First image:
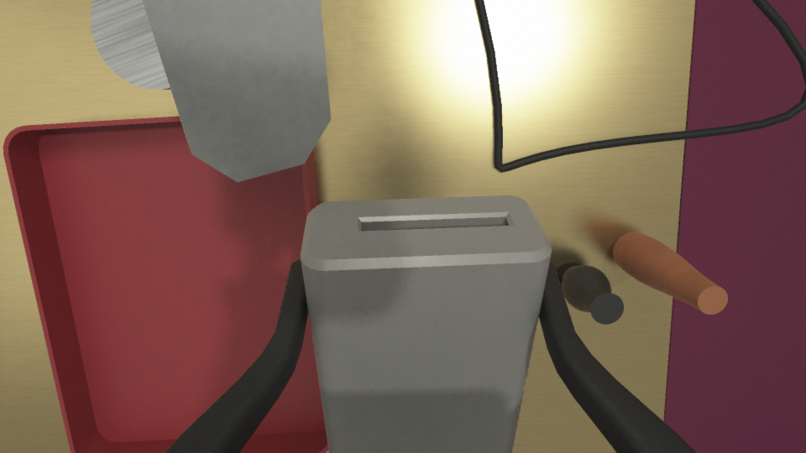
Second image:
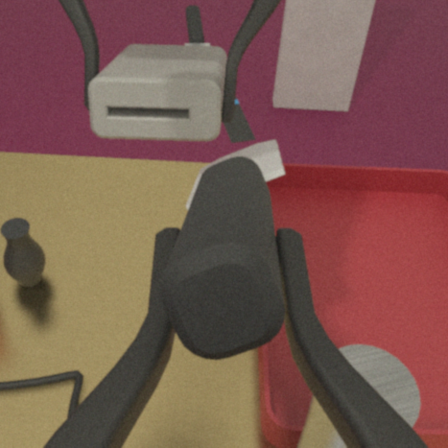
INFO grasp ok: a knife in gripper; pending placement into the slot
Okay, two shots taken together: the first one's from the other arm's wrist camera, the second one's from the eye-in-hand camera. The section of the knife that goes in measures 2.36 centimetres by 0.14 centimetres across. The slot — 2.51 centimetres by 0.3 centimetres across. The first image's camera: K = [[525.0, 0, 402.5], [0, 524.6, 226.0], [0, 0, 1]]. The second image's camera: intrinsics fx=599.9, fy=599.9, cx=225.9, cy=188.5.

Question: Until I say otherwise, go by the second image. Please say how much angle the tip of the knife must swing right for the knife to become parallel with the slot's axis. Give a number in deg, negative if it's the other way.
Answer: -3

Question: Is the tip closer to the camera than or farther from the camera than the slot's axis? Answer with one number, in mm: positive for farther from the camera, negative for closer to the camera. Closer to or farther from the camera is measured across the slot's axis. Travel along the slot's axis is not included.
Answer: 2.5

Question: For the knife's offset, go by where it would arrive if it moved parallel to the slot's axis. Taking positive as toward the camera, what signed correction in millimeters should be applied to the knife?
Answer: +2.5 mm

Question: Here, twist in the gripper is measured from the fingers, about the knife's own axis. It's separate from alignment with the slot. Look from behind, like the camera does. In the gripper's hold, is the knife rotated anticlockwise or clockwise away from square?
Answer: It's rotated anticlockwise by 23 degrees.

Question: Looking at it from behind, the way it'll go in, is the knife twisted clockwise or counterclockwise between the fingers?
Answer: counterclockwise

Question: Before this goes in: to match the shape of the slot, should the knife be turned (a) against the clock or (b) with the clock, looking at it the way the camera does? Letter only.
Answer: b

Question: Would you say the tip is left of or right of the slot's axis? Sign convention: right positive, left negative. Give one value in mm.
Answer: 29.9

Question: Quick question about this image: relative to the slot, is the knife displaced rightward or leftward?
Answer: It's displaced rightward.

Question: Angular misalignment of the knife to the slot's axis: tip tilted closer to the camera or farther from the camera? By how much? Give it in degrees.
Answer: farther, 9°
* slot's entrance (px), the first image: (435, 221)
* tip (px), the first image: (270, 171)
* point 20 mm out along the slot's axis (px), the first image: (439, 109)
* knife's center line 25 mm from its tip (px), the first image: (243, 34)
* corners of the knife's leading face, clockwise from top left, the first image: (236, 179), (302, 161), (304, 163), (237, 182)
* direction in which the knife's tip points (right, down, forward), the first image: [-0.02, 0.72, 0.69]
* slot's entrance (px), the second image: (147, 113)
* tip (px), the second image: (239, 151)
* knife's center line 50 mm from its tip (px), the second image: (234, 191)
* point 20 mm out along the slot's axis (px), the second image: (137, 133)
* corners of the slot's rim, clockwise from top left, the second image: (107, 107), (188, 109), (188, 119), (107, 116)
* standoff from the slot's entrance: 5.3 mm
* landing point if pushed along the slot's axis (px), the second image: (239, 146)
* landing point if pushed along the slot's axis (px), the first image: (275, 197)

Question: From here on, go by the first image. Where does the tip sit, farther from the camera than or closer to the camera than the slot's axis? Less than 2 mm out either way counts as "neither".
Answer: farther

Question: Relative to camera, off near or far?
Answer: Far
